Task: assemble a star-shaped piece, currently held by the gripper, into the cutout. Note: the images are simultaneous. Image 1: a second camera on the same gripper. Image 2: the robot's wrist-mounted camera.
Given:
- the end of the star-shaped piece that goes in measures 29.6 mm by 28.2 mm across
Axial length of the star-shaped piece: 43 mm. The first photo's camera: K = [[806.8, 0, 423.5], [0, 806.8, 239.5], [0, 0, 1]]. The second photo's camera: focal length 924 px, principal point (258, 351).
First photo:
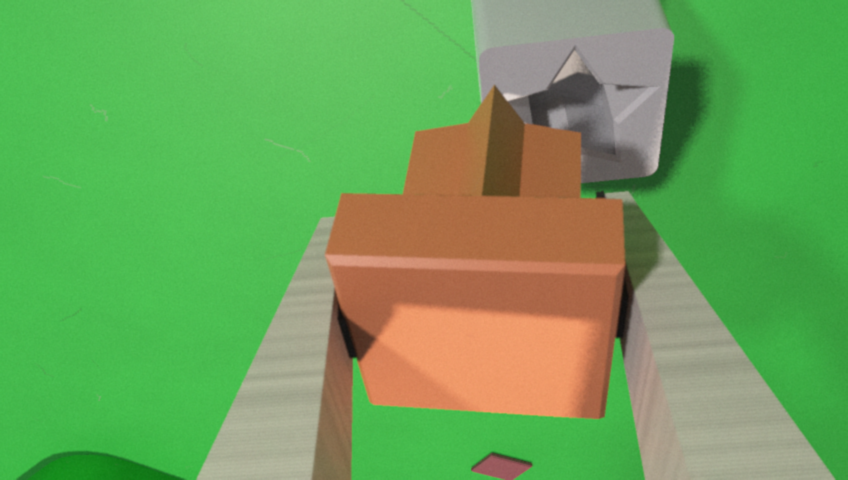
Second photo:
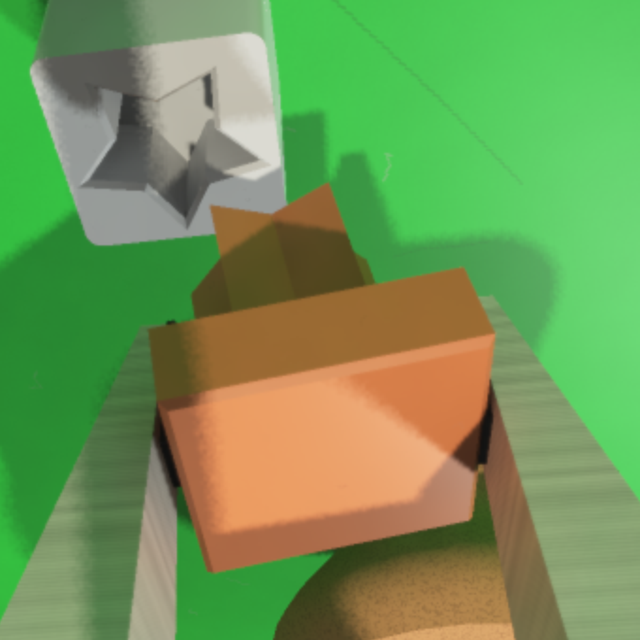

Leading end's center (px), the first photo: (497, 151)
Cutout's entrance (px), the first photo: (574, 117)
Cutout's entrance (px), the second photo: (168, 150)
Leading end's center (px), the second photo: (276, 255)
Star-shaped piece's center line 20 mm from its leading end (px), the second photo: (301, 344)
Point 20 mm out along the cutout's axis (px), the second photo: (162, 229)
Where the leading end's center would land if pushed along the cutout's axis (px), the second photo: (273, 183)
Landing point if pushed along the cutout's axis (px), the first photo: (490, 89)
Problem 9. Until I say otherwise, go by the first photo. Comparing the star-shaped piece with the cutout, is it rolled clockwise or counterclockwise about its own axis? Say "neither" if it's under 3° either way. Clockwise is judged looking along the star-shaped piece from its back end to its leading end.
neither
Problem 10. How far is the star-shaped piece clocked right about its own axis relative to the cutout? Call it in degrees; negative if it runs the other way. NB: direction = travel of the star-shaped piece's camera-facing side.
1.1
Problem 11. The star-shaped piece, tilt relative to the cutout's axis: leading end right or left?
Right
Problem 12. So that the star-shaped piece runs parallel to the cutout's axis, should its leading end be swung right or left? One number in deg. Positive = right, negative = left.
-8.6
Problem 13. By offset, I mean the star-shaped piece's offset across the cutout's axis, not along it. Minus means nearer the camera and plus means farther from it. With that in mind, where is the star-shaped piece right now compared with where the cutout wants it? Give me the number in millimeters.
-11 mm
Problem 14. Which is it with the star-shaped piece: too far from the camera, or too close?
Too close to the camera, 11 mm.
